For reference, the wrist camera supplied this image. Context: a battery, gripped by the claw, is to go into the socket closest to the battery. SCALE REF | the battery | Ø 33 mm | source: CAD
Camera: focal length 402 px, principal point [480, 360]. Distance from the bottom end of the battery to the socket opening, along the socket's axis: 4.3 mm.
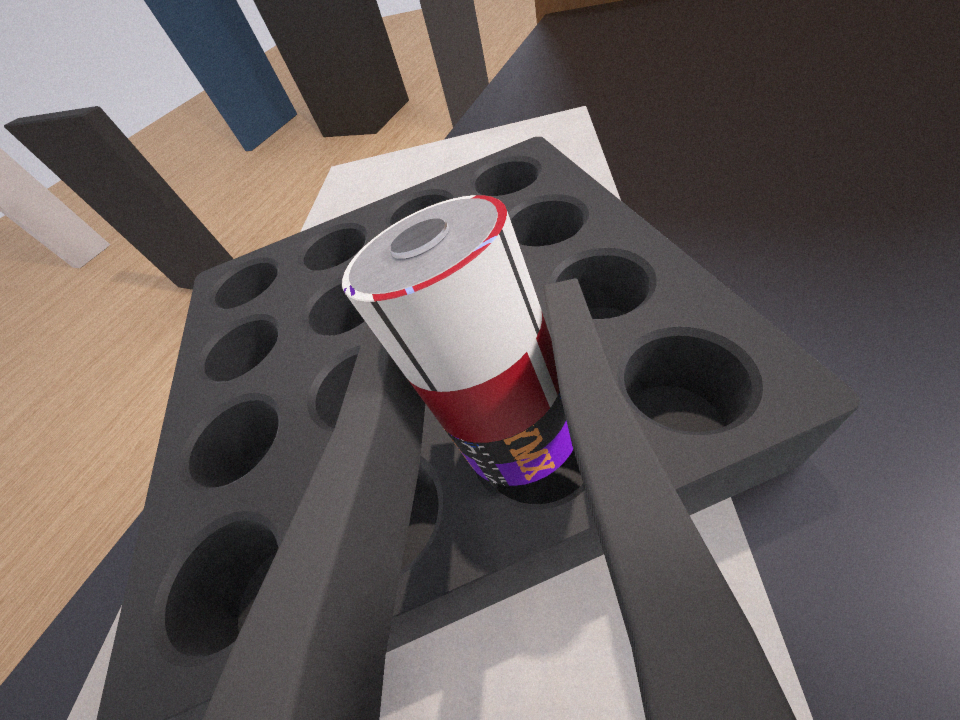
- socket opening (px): [534, 442]
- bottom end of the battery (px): [520, 431]
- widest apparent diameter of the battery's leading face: 119 px
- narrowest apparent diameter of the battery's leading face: 94 px
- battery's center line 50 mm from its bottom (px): [445, 289]
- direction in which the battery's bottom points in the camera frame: [0.36, 0.68, 0.64]
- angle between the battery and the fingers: 98°
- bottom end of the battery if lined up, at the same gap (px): [532, 435]
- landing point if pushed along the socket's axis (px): [522, 438]
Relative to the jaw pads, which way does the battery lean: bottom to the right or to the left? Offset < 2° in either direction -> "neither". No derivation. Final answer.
right
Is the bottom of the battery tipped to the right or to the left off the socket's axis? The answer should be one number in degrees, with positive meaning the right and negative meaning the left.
7
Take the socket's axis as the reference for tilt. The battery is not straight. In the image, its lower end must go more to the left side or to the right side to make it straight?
left
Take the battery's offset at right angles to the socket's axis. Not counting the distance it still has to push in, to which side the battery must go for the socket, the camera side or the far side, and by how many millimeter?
To the camera side, 2 mm.
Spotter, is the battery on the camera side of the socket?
No
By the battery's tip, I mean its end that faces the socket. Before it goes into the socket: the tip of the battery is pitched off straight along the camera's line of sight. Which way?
Toward the lens
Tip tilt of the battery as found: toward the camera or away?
As found, the tip is tilted 10° toward the camera.
